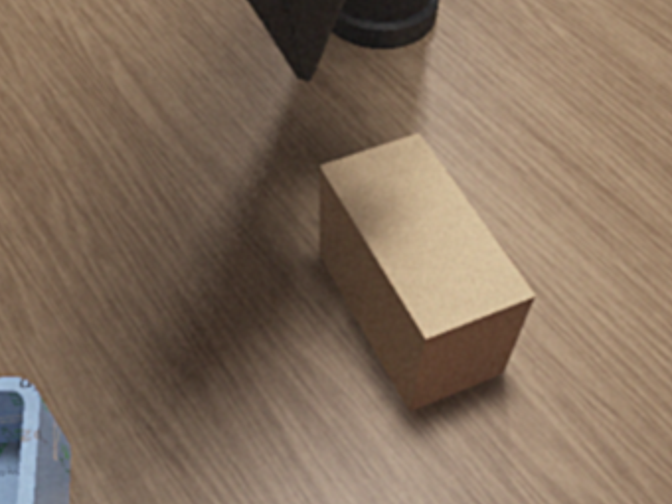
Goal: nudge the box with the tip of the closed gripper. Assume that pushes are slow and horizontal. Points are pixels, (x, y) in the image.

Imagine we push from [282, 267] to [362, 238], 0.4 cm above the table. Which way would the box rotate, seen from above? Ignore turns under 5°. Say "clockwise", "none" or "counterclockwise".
clockwise
